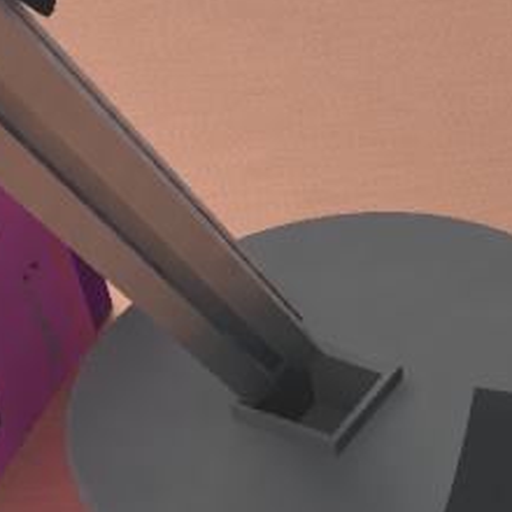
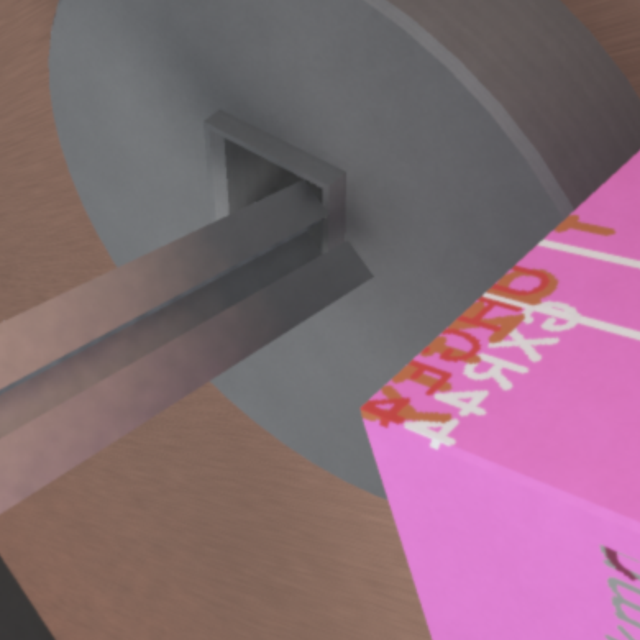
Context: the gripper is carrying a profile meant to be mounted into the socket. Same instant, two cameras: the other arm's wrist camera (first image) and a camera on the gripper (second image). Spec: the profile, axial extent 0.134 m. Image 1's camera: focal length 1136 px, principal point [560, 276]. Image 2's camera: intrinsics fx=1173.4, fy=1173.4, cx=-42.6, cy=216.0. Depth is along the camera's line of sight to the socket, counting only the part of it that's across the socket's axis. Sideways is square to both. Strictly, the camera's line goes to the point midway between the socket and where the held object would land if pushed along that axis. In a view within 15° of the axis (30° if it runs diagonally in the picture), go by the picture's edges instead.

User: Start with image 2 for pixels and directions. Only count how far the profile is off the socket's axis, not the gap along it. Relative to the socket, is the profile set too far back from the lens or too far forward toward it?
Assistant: Too far forward toward the lens, 6.5 mm.

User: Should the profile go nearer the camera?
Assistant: No

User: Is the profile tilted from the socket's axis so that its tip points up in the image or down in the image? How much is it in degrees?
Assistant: 6.5° down

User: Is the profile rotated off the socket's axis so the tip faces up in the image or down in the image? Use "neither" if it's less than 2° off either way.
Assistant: Down

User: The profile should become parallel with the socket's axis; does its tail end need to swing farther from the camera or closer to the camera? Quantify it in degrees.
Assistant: 23.9° farther

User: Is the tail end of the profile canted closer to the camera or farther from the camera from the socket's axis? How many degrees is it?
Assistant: 23.9° closer

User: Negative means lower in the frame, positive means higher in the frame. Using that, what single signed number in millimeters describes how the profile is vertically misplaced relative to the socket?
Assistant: -9.8 mm

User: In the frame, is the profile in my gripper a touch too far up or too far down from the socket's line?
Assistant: down

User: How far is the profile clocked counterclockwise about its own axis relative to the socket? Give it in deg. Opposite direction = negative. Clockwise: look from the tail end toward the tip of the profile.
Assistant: -35.0

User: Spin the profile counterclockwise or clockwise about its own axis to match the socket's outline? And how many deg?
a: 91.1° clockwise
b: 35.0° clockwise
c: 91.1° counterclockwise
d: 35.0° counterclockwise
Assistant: d
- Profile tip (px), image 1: [271, 352]
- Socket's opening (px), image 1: [317, 384]
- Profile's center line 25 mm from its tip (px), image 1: [215, 296]
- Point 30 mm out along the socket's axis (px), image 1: [299, 281]
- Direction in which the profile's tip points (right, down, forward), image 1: [0.28, 0.53, 0.80]
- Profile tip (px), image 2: [297, 255]
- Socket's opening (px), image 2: [265, 210]
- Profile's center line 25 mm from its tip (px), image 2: [219, 299]
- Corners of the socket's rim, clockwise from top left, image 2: [217, 141], [313, 191], [314, 279], [223, 226]
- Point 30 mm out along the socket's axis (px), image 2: [149, 302]
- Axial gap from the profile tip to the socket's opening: 5.3 mm
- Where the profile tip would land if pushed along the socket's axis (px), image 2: [317, 239]
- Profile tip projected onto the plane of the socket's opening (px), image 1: [275, 369]
